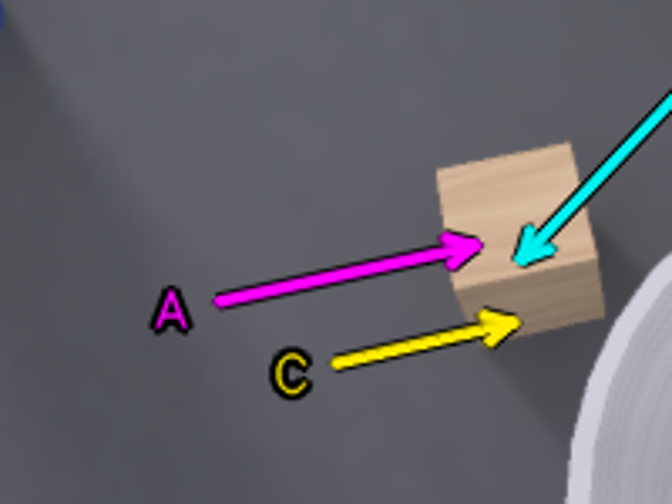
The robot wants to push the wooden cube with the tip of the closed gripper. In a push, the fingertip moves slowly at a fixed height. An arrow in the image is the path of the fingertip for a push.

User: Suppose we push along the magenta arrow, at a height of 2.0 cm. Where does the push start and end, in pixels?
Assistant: From (219, 301) to (474, 245)

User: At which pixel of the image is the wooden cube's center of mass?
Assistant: (523, 245)

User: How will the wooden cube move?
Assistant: It slides along with almost no turn.
